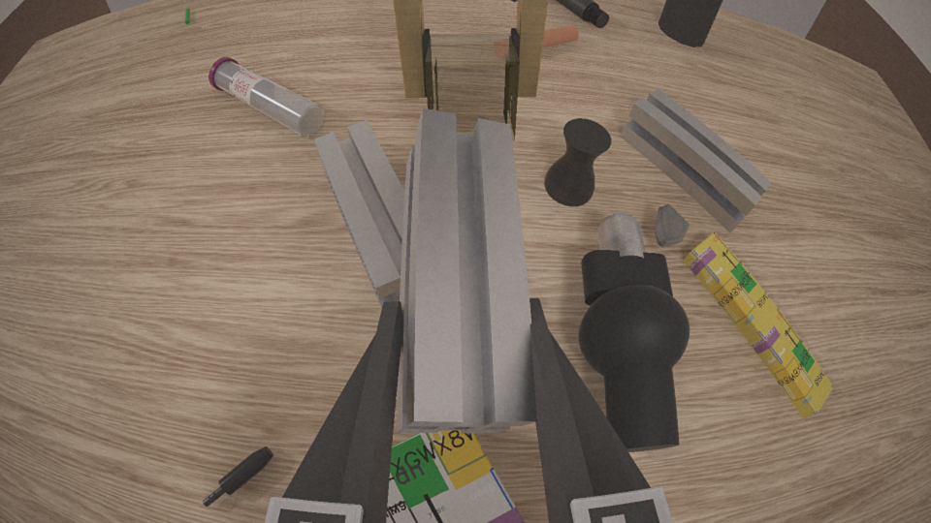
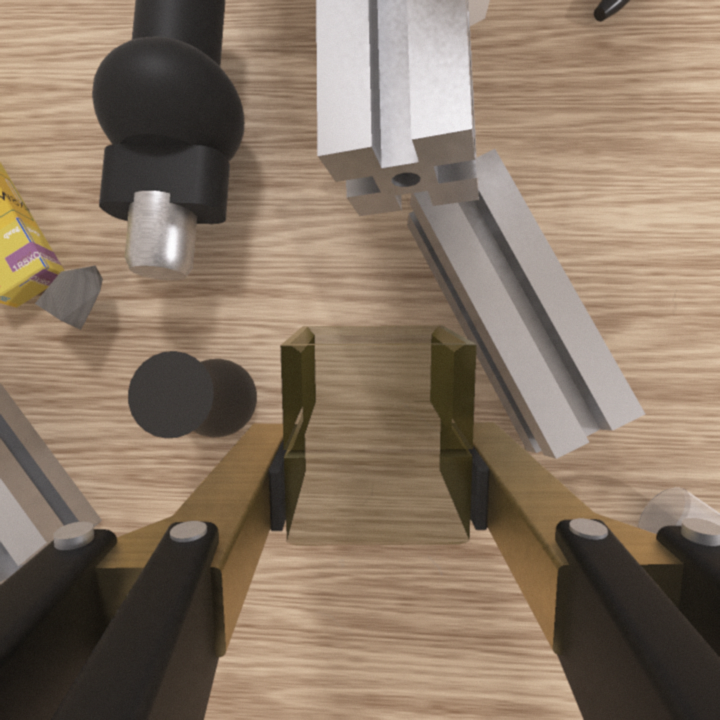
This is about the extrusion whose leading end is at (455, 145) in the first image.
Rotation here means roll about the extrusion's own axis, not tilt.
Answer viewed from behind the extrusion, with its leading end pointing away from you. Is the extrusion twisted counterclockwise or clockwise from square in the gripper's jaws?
Clockwise
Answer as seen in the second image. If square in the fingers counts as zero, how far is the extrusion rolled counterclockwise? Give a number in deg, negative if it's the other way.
16.1
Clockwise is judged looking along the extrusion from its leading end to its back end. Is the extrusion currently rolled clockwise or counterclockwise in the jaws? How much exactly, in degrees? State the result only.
16.1° counterclockwise
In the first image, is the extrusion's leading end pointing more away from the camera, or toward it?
Away
